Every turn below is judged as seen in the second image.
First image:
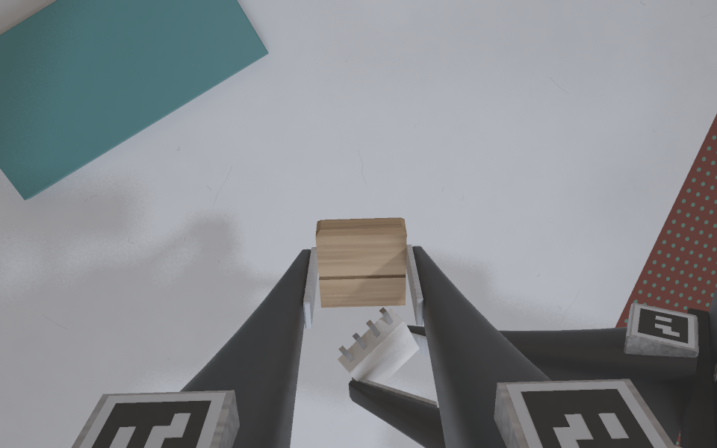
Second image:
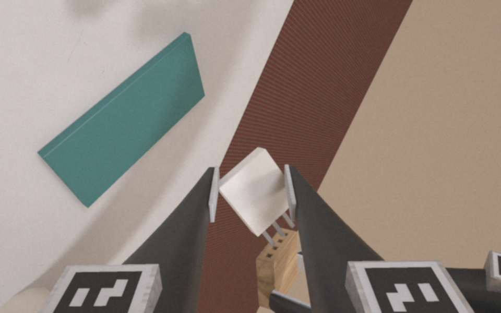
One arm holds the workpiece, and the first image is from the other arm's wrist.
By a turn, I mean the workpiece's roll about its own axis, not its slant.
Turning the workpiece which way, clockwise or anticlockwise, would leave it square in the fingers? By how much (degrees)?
Clockwise, 26.9 degrees
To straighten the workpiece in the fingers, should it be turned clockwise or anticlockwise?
Clockwise
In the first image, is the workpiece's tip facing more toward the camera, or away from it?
Toward
